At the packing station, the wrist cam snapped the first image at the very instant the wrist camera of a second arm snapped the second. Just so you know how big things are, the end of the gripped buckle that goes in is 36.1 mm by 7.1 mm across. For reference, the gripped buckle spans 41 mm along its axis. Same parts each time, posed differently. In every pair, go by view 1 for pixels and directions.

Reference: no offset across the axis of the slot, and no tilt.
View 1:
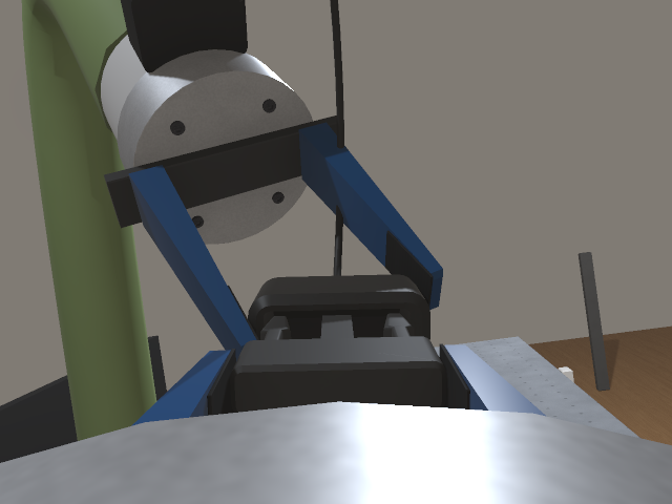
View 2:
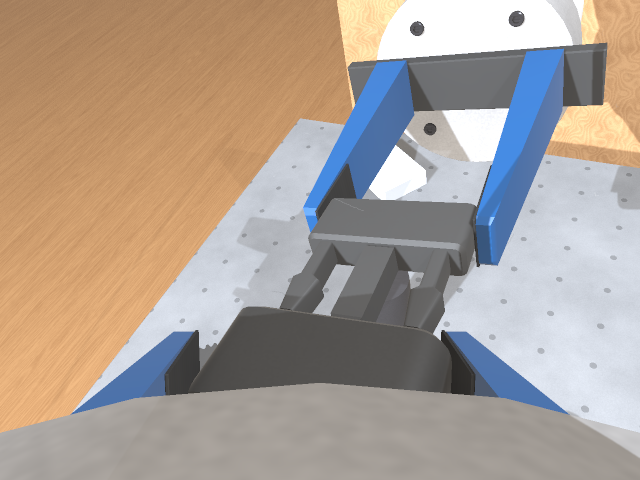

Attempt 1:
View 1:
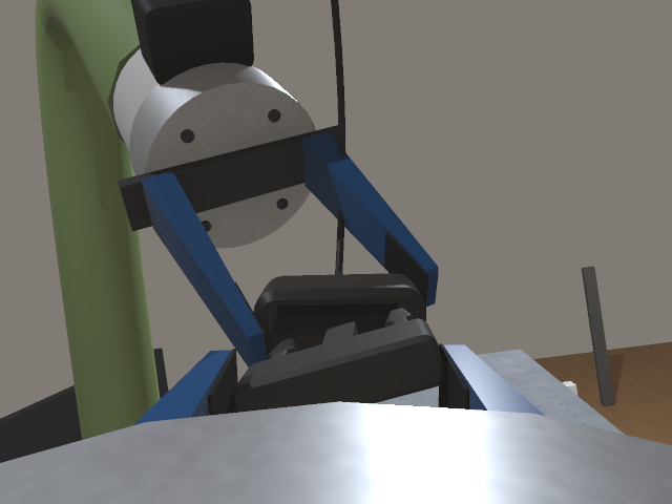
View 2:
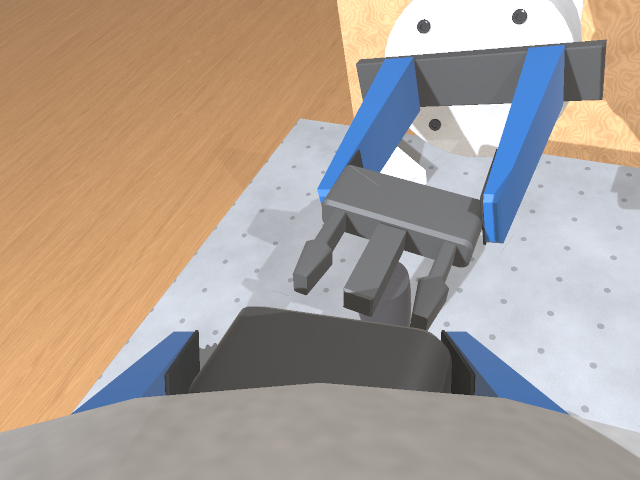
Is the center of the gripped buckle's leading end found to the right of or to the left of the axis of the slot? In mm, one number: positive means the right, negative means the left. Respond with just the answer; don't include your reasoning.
2
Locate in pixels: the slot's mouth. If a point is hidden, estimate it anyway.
(337, 319)
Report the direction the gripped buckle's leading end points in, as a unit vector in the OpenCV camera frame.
[0.05, -0.08, 1.00]
